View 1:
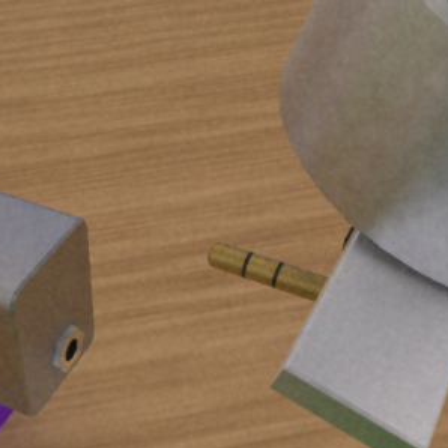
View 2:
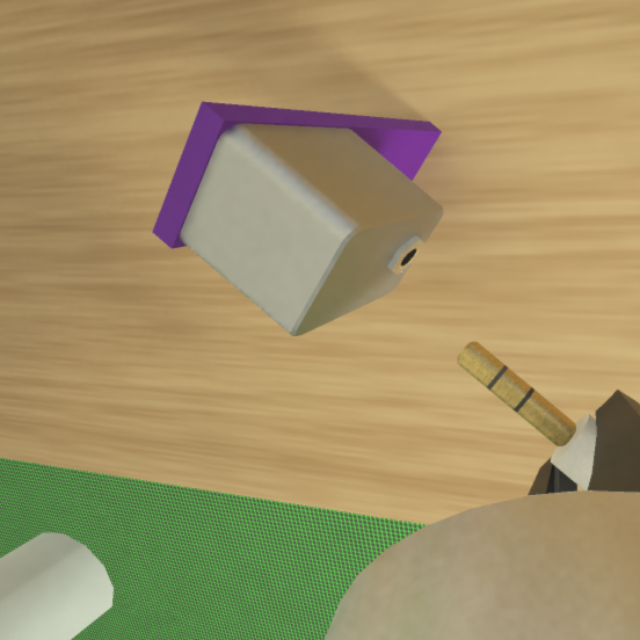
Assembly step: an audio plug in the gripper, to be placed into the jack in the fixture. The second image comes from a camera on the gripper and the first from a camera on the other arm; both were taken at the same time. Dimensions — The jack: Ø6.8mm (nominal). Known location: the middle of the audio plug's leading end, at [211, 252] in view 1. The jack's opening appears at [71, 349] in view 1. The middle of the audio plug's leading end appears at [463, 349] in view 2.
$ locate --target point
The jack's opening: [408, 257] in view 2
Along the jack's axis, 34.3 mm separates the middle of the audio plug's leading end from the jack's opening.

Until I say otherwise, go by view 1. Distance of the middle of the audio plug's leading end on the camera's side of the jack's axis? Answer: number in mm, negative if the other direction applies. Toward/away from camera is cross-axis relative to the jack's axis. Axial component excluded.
20.1
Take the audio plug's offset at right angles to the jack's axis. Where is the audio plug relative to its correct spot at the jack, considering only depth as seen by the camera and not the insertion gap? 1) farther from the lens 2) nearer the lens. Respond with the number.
2
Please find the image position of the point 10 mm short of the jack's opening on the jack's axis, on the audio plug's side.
[102, 362]
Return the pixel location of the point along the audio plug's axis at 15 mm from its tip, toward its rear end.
[270, 272]
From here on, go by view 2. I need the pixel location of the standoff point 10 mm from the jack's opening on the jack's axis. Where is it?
[434, 278]
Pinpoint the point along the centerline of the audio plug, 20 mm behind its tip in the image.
[534, 408]
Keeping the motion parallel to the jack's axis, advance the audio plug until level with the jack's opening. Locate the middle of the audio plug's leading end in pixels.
[344, 248]
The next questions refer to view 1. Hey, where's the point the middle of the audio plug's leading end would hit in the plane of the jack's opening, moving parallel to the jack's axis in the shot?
[86, 212]
